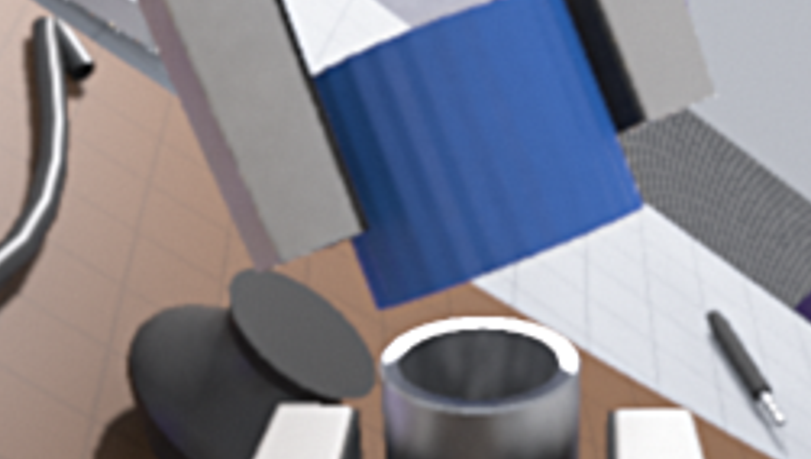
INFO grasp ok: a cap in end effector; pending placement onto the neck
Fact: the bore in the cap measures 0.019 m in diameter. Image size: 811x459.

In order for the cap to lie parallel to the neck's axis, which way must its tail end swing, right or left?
right
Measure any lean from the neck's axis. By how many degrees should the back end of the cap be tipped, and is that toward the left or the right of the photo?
20°, toward the right.
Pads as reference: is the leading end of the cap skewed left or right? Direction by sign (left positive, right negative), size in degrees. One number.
0
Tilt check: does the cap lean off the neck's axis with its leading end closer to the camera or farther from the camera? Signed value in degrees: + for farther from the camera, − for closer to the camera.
-21
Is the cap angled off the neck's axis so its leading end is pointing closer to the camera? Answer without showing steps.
yes
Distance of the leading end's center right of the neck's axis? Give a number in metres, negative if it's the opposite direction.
+0.003
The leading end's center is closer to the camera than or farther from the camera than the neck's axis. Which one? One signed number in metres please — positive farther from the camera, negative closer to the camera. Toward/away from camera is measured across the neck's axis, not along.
+0.001
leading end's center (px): (511, 259)
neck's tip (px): (479, 361)
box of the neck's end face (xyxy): [379, 318, 579, 409]
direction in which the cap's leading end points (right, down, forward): [0.37, 0.92, -0.13]
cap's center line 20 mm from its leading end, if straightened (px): (508, 36)
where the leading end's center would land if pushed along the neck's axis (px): (512, 354)
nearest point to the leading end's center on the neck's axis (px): (477, 265)
